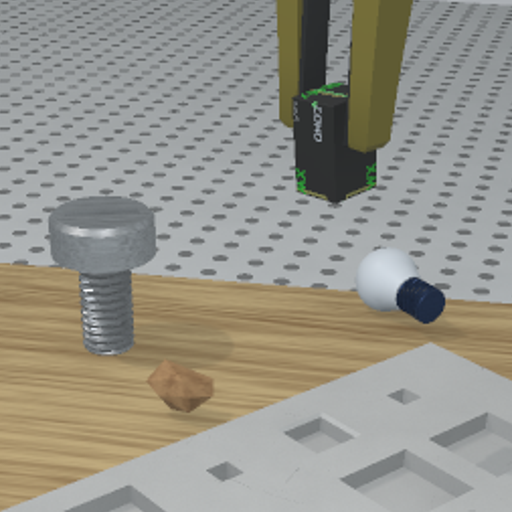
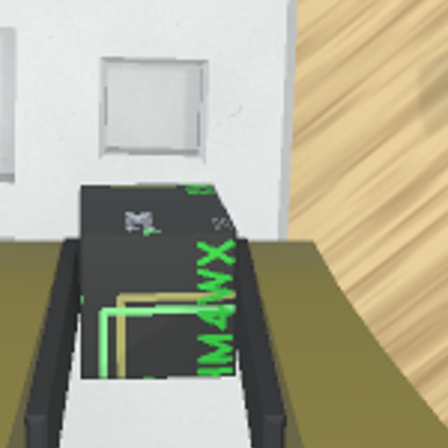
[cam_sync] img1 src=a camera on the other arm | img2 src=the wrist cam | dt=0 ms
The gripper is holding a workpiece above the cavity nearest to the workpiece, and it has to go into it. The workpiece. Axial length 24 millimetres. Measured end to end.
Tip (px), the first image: (336, 189)
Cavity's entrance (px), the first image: (319, 432)
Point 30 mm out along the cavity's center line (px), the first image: (325, 340)
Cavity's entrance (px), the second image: (153, 111)
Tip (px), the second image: (146, 247)
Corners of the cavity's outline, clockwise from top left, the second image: (107, 63), (202, 66), (199, 158), (104, 155)
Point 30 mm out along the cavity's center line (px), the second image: (153, 156)
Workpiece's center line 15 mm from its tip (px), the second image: (153, 282)
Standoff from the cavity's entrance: 73.0 mm
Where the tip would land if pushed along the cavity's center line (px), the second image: (149, 107)
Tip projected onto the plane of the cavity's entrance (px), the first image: (319, 433)
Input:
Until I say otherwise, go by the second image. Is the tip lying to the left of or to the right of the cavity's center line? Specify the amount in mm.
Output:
0.7 mm left
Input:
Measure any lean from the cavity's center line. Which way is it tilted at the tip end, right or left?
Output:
left
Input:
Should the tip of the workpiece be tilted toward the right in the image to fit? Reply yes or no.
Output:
yes
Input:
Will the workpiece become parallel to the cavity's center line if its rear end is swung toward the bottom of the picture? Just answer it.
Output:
Yes
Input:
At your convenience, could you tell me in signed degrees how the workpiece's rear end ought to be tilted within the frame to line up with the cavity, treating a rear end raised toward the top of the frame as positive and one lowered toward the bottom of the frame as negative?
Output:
-5°
